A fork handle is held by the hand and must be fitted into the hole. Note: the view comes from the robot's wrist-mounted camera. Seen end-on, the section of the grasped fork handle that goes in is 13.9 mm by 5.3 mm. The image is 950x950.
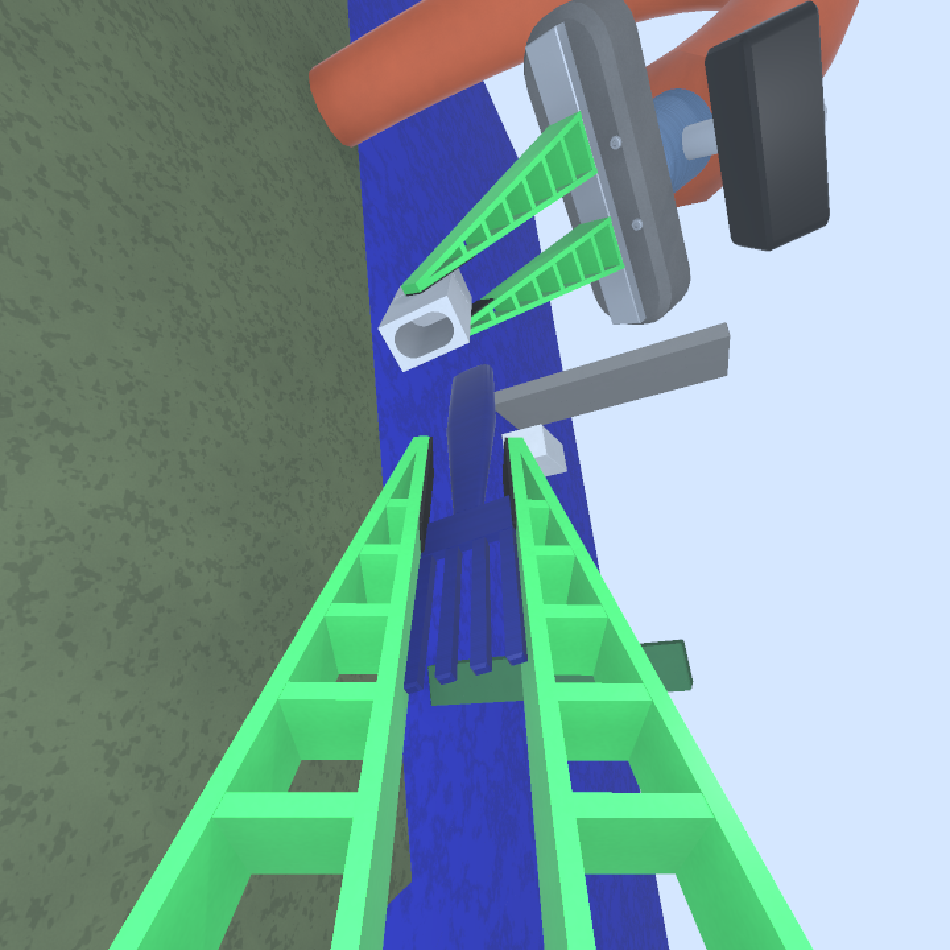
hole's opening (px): (424, 335)
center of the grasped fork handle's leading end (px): (472, 372)
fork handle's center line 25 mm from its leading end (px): (471, 403)
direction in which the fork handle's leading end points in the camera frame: [0.01, -0.53, 0.85]
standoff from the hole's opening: 9.5 mm
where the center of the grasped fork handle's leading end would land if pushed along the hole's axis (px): (473, 362)
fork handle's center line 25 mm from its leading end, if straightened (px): (471, 406)
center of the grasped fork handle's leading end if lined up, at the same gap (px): (421, 345)
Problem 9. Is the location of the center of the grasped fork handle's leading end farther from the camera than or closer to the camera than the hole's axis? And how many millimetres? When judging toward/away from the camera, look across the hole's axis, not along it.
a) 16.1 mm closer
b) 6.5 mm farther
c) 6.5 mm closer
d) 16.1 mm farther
b
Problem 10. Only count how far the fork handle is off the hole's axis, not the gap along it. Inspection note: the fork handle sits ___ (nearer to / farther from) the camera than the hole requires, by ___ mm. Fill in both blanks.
Farther from, 6.5 mm
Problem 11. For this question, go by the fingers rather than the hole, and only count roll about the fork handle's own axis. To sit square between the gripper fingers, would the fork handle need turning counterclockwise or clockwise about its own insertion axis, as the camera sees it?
Clockwise
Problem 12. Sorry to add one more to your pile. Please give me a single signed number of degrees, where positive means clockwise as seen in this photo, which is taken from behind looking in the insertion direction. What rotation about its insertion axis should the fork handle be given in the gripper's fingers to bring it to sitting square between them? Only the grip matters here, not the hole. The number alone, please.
24
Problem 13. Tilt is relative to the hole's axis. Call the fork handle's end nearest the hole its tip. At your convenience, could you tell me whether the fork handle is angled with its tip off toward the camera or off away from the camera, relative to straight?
Away
